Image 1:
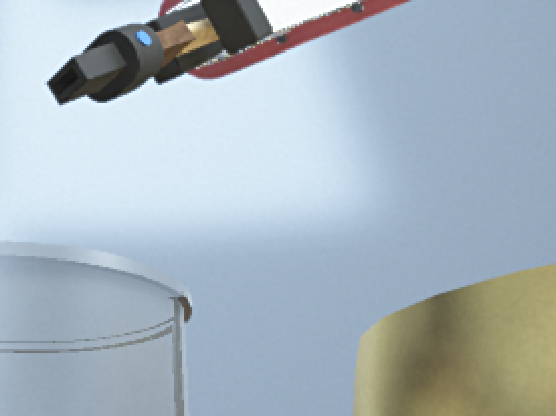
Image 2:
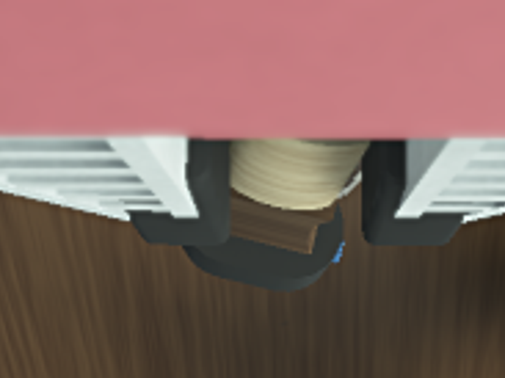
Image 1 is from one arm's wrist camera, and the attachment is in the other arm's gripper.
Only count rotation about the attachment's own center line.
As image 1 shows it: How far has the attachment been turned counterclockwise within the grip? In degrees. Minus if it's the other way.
12
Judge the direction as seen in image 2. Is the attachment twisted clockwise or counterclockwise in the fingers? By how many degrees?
clockwise, 12 degrees
